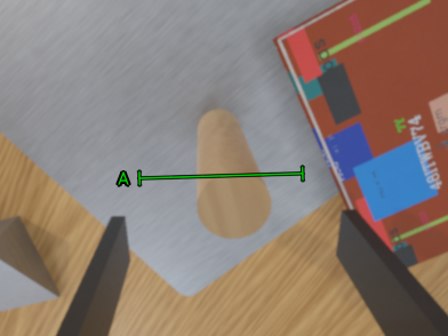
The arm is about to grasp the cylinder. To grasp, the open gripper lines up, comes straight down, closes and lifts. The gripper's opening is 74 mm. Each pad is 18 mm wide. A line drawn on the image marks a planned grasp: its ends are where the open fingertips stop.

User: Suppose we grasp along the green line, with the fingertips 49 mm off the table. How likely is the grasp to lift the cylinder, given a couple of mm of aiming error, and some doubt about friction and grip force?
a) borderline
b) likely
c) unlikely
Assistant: c
